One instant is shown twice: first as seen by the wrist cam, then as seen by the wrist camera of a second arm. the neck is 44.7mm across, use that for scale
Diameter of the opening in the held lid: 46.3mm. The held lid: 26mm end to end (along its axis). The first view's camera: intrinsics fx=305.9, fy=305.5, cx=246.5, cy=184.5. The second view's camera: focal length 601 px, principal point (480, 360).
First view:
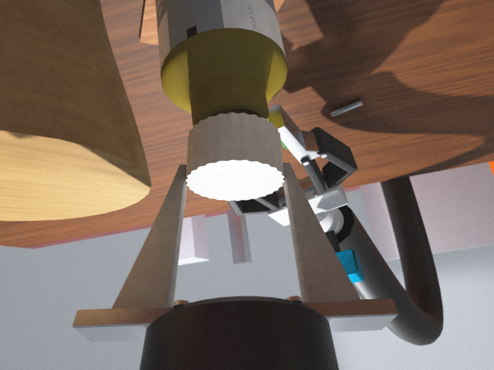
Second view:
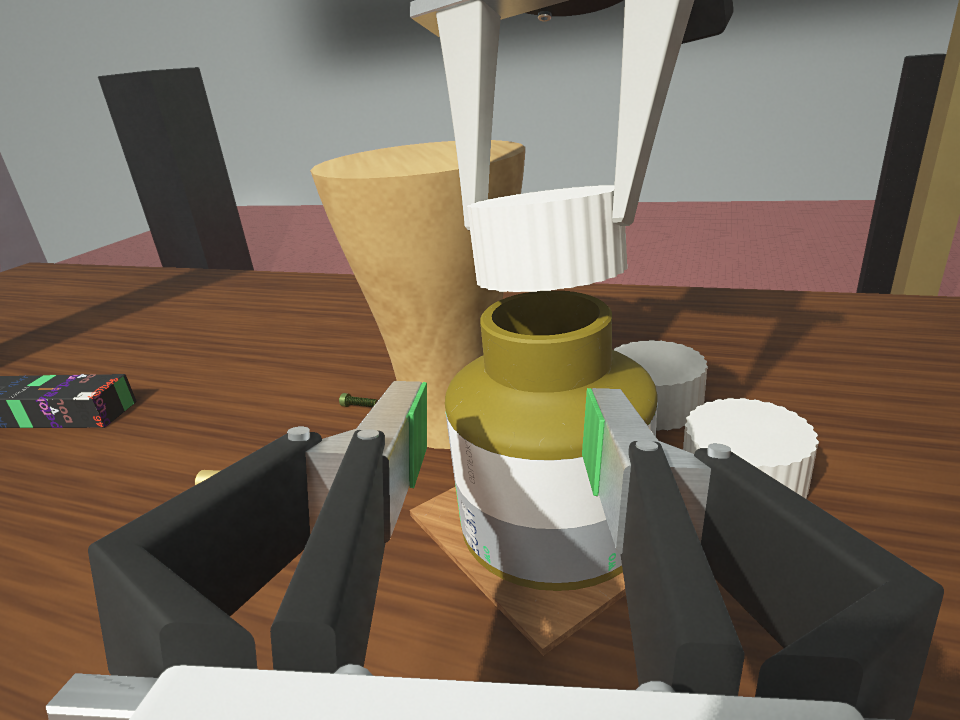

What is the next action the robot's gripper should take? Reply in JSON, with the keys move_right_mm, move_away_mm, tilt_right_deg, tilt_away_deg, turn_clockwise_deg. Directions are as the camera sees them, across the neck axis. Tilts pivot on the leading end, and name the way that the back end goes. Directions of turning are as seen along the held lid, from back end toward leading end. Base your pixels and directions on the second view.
{"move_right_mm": -2.5, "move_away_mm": -4.8, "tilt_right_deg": 3, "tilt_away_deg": -8, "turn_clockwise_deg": 0}
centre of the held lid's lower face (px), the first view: (234, 140)
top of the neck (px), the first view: (232, 126)
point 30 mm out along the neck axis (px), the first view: (238, 174)
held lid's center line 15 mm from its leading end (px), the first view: (235, 165)
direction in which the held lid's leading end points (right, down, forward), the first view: [-0.04, -0.91, 0.40]
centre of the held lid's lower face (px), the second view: (550, 273)
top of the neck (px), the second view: (545, 312)
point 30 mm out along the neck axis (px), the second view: (541, 225)
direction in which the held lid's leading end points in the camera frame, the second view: [0.13, 0.94, 0.32]
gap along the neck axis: 12.2 mm
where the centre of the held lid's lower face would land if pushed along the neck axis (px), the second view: (552, 307)
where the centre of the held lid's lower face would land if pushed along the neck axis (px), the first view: (231, 121)
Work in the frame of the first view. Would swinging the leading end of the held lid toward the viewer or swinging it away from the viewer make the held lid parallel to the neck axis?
toward
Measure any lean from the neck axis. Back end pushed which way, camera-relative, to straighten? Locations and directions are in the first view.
Away from the camera.
